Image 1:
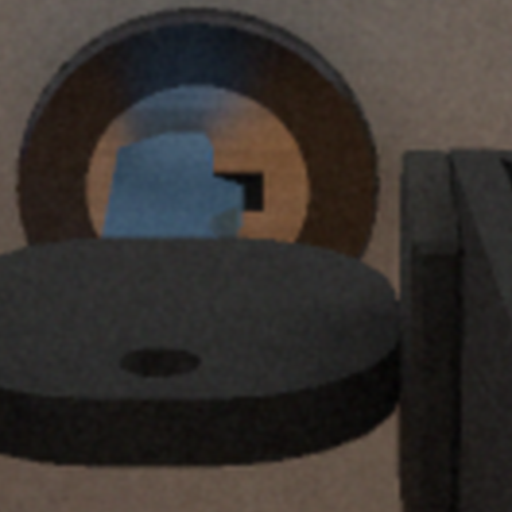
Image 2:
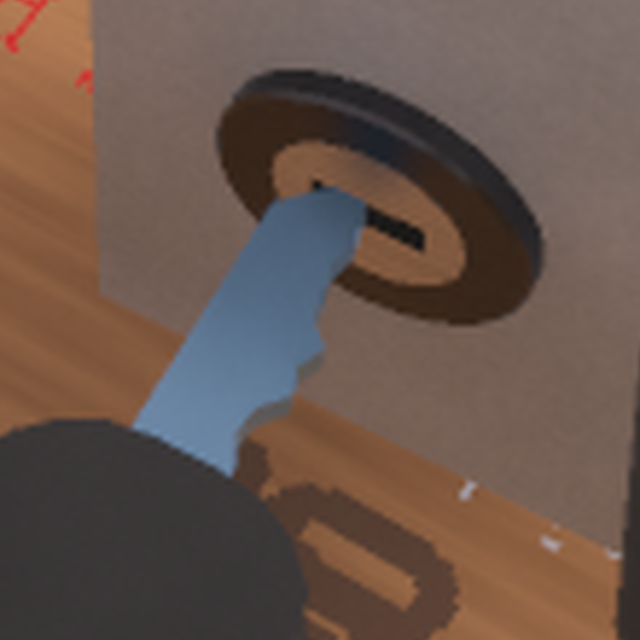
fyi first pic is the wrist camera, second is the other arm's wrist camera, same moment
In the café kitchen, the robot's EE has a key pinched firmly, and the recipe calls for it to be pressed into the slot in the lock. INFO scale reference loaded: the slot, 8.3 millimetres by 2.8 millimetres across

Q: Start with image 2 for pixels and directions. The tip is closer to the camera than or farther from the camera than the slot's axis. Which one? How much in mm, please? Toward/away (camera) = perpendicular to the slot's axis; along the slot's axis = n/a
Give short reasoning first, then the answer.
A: Image 2: tip at (349, 204), slot at (367, 214)
Image 1: tip at (185, 152), slot at (197, 191)
Let g be the gap along the axis, d the offset away from image 2's camera, and s the offset to the right in image 2
s ≈ -1.3 mm
In image 2 it looks 0.0 mm out along the axis: 0.88 g + 0.47 d = 0.0
In image 1 it looks -2.4 mm out along the axis: 0.32 g + 0.94 d + 0.12 s = -2.4
Solving: g = 1.6 mm, d = -2.9 mm
Answer: 2.9 mm closer
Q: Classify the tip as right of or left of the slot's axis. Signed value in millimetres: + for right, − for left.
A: -1.3
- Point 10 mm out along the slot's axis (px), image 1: (192, 243)
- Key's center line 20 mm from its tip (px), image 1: (174, 256)
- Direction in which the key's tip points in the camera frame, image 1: [0.00, -0.28, 0.96]
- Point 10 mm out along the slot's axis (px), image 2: (295, 332)
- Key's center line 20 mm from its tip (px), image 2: (200, 446)
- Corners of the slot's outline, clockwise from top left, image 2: (311, 176), (426, 231), (423, 253), (309, 198)
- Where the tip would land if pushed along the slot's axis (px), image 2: (360, 186)
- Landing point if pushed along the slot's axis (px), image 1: (186, 145)
